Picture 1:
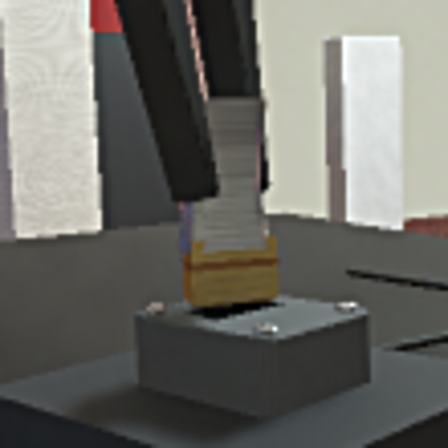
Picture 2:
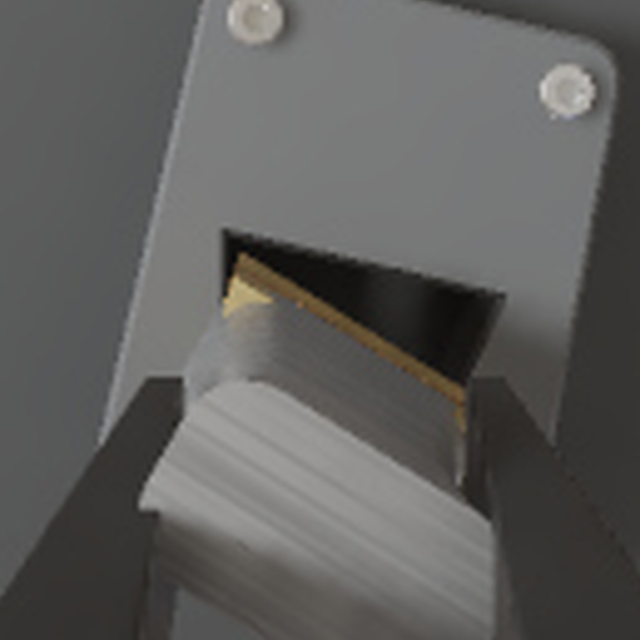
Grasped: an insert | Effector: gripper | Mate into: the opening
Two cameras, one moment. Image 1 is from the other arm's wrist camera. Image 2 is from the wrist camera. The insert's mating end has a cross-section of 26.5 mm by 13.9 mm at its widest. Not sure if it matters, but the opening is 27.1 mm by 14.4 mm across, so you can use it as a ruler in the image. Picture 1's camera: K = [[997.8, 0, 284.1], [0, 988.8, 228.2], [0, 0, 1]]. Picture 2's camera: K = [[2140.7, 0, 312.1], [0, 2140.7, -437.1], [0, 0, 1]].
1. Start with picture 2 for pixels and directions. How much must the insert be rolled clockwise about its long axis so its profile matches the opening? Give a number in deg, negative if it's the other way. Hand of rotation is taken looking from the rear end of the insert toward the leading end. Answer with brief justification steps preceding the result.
Across its leading end, its midline runs from (211, 319) to (433, 457)
Matched to the opening, that would run from (196, 357) to (447, 418)
So it's rolled about 18° clockwise
=> -18
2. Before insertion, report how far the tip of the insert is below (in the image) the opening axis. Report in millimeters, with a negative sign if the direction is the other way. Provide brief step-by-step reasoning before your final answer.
Leading end at (321, 387), opening at (347, 344)
Gap along the axis ≈ 1.5 mm
Pushed straight in, it lands at (320, 385)
Its miss has a component of 40.7 px toward the bottom of the picture
Scale that way ≈ 10.88 px/mm
Offset = 40.7 / 10.88 = 3.7 mm
=> +3.7
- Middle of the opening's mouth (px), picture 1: (232, 308)
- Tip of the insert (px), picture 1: (225, 300)
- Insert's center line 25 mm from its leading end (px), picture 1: (223, 212)
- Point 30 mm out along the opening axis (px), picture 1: (227, 201)
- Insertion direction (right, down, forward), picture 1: [0.03, 0.99, 0.13]
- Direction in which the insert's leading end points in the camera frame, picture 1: [0.02, 1.00, 0.08]
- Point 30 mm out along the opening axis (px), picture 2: (369, 402)
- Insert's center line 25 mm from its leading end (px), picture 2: (323, 446)
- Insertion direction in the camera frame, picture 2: [-0.05, 0.19, 0.98]
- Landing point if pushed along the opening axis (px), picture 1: (225, 305)
